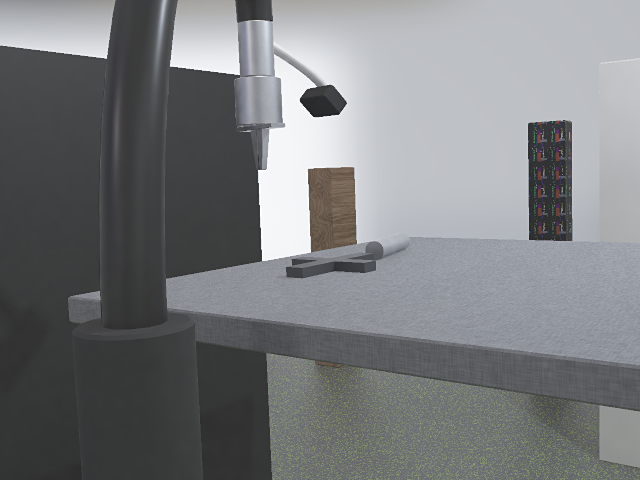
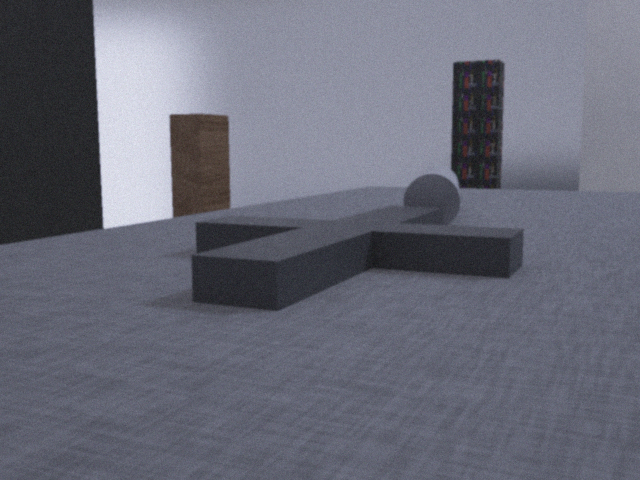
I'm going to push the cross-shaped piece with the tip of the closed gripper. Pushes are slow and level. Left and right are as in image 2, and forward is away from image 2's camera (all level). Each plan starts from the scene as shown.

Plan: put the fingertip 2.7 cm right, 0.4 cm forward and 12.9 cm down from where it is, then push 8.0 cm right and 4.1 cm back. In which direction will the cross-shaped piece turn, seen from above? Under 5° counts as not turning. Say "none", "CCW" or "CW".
none

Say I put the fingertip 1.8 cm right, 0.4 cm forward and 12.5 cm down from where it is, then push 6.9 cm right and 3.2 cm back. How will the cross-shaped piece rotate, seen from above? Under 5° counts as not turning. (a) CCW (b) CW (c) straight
c

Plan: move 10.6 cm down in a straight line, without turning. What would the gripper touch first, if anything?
Nothing

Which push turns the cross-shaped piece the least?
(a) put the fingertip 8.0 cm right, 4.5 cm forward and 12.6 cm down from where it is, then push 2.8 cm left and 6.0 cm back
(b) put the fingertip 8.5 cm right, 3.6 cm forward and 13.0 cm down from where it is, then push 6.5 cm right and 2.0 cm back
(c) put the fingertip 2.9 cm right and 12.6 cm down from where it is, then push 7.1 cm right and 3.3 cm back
(c)

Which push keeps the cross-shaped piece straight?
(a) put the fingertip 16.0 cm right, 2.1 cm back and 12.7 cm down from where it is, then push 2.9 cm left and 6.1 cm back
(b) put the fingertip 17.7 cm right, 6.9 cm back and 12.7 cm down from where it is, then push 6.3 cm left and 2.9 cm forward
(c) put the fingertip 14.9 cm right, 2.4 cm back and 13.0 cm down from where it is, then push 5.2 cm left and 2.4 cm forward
(b)

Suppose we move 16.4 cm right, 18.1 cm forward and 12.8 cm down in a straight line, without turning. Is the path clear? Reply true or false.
false

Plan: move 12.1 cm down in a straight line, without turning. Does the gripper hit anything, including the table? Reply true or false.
false

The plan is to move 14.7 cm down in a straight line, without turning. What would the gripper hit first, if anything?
The table
